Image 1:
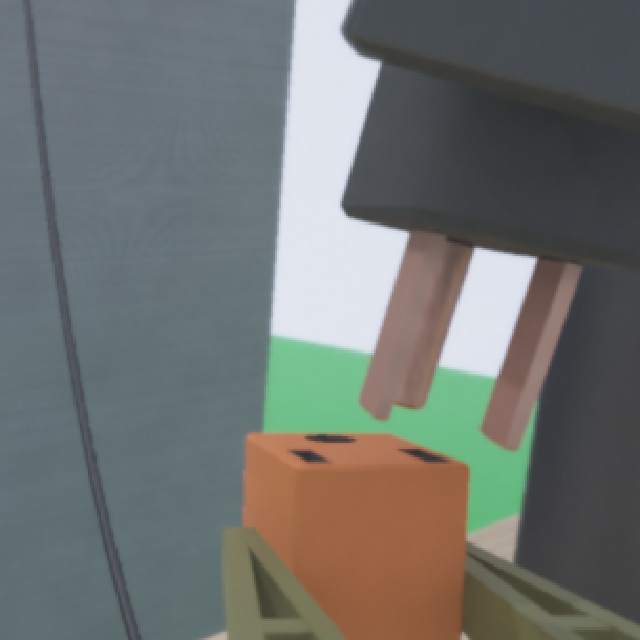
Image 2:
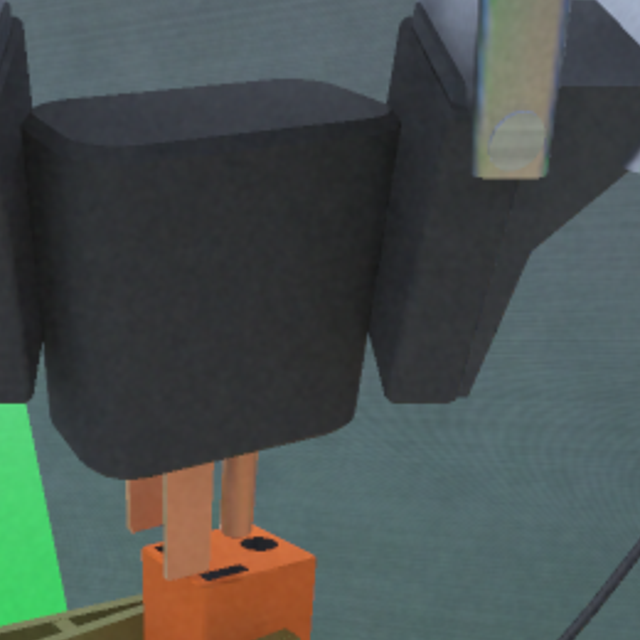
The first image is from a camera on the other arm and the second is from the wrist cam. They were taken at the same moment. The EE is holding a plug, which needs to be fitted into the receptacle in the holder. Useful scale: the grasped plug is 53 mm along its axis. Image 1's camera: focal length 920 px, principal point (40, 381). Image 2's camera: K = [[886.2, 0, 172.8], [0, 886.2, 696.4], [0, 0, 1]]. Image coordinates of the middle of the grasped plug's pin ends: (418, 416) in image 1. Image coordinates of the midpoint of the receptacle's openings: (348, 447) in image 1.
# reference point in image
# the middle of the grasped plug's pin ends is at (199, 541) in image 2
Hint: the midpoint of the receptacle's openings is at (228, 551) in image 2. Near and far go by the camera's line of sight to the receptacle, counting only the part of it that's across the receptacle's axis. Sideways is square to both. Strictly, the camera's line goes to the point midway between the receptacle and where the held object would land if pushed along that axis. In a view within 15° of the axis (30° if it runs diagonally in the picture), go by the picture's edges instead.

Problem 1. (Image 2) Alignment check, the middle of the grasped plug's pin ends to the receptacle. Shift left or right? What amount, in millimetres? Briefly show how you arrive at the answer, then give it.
Tip at (199, 541), receptacle at (228, 551)
Gap along the axis ≈ 4.7 mm
Pushed straight in, it lands at (199, 571)
Its miss has a component of 28.4 px left
Scale that way ≈ 6.66 px/mm
Offset = 28.4 / 6.66 = 4.3 mm
Answer: Right, 4.3 mm
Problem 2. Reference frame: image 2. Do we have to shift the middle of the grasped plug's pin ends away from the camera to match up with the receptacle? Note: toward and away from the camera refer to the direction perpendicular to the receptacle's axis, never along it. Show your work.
Image 2: tip at (199, 541), receptacle at (228, 551)
Image 1: tip at (418, 416), receptacle at (348, 447)
Let g be the gap along the axis, d the offset away from image 2's camera, and s the offset to the right in image 2
s ≈ -4.3 mm
In image 2 it looks 1.4 mm out along the axis: 0.93 g + 0.37 d + 0.01 s = 1.4
In image 1 it looks 6.8 mm across the axis (right is positive): -0.97 d + 0.22 s = 6.8
Solving: g = 4.7 mm, d = -8.0 mm
Answer: Yes
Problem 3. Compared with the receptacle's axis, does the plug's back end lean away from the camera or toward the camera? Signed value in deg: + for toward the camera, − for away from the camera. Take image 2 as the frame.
14
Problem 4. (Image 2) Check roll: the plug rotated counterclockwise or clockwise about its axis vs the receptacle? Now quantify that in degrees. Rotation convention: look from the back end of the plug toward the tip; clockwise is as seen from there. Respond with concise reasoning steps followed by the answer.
Across its tip, its midline runs from (147, 555) to (249, 527)
Matched to the receptacle, that would run from (150, 559) to (246, 524)
So it's rolled about 7° clockwise
Answer: Clockwise, 7 degrees
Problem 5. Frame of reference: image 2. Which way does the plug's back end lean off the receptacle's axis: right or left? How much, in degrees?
Right, 1 degree
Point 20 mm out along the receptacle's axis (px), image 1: (355, 271)
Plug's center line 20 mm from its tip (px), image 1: (477, 229)
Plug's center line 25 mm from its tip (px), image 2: (204, 373)
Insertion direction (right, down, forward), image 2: [0.01, 0.86, 0.52]
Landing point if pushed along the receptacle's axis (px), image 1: (415, 460)
